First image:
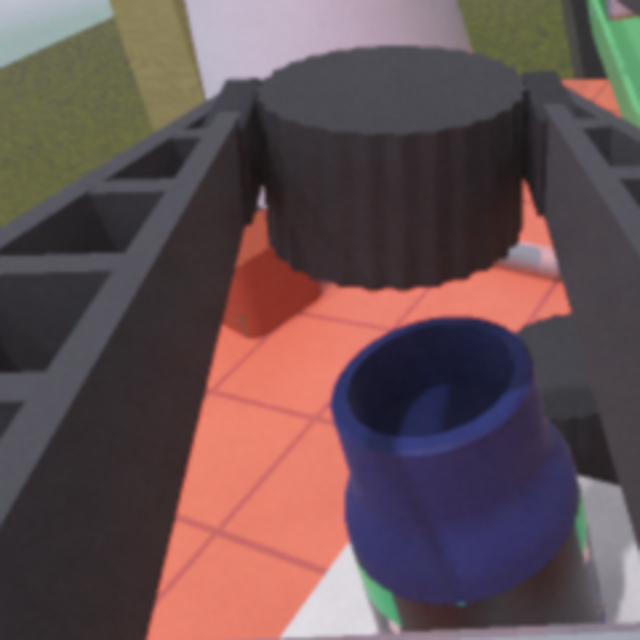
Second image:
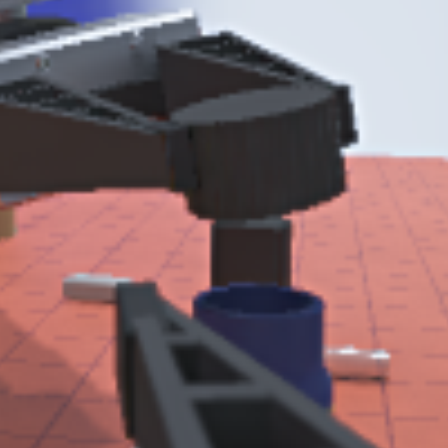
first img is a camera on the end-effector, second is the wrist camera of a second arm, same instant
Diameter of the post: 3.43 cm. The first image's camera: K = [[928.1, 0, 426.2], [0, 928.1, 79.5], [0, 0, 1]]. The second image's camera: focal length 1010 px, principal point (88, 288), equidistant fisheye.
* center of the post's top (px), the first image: (430, 376)
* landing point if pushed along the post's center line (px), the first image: (431, 362)
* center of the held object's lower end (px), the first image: (395, 223)

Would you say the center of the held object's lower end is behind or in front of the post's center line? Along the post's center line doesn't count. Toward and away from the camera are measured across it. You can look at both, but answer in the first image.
behind

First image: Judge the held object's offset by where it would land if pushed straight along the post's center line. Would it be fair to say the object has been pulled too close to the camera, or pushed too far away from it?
pushed
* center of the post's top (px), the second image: (259, 299)
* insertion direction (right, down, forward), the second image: [0.01, 0.97, 0.24]
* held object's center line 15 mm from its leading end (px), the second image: (257, 137)
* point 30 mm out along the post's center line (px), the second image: (261, 182)
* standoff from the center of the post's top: 27.0 mm
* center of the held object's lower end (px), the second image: (267, 196)
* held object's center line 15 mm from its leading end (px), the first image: (393, 135)

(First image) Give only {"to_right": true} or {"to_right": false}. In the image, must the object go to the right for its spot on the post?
{"to_right": false}

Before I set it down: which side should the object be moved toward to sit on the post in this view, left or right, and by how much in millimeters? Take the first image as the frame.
Left, 0.8 millimeters
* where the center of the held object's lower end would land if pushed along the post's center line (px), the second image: (264, 302)

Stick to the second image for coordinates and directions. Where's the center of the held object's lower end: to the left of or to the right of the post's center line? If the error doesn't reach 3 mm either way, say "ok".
ok

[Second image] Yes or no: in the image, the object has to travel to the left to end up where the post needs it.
Yes
